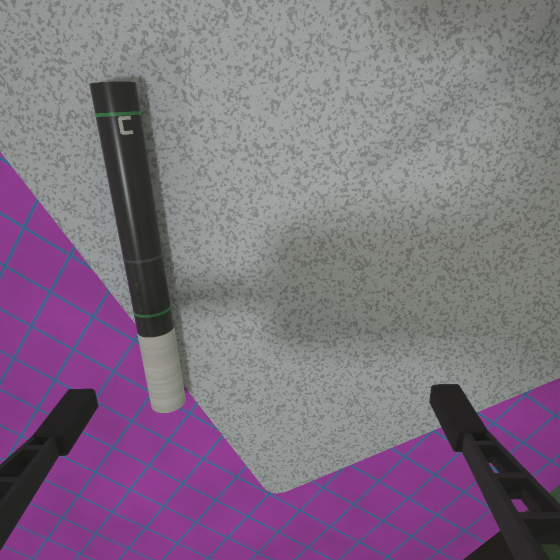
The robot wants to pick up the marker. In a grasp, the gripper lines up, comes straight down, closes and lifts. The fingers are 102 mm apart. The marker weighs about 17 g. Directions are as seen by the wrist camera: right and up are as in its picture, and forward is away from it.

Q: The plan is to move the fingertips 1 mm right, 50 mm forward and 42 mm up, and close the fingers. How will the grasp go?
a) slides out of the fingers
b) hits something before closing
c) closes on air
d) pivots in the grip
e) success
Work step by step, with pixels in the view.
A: Open fingertips: (150, 266) and (390, 261)
Their height above the table: 6 mm
Way in: a finger hits the marker at (138, 266).
Answer: b

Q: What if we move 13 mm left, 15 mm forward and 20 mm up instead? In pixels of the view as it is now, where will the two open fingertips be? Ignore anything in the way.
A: (79, 327) and (377, 322)

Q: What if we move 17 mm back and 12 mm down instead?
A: (69, 459) and (453, 455)

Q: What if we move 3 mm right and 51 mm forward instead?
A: (155, 364) and (393, 361)

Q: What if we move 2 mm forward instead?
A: (100, 395) and (427, 391)
